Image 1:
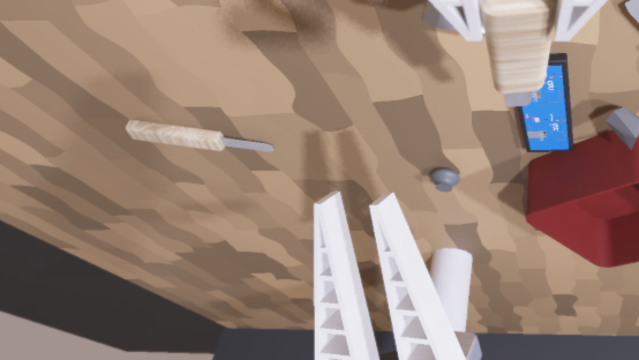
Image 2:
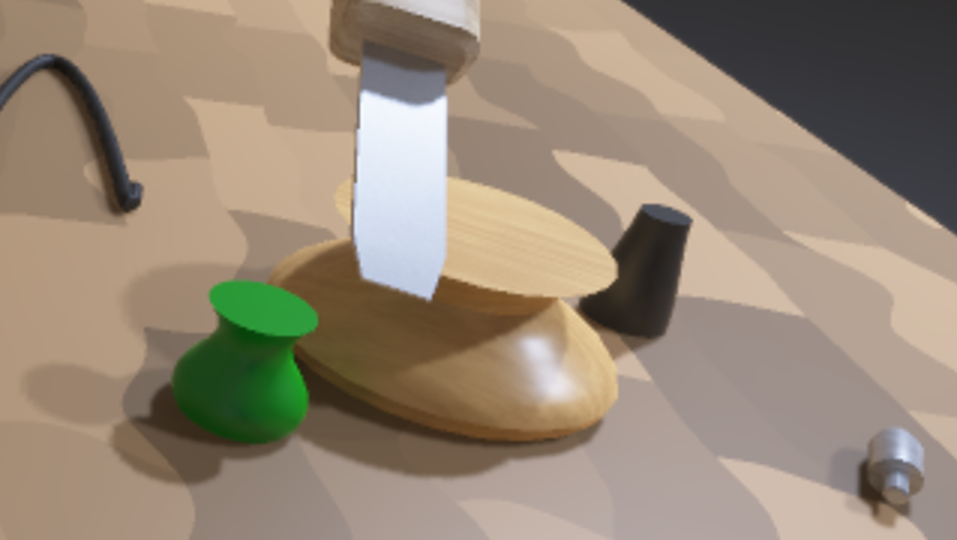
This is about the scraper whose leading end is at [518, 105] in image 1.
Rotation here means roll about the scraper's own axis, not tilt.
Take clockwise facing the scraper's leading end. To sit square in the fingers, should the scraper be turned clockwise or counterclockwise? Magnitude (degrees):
counterclockwise, 6 deg
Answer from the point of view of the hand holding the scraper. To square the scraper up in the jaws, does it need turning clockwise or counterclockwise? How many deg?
clockwise, 6 deg
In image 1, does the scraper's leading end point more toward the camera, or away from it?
away
